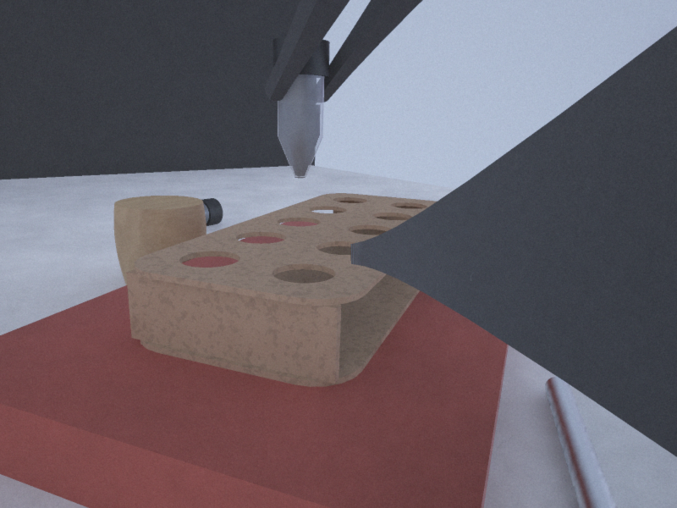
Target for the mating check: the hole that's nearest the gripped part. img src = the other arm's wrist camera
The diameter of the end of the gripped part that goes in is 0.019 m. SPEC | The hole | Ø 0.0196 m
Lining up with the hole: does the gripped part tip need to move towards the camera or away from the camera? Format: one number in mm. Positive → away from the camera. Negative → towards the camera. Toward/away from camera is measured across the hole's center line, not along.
5.6
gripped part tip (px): (299, 177)
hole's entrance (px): (298, 221)
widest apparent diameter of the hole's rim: 43 px
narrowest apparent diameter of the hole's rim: 9 px
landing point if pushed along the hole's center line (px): (299, 224)
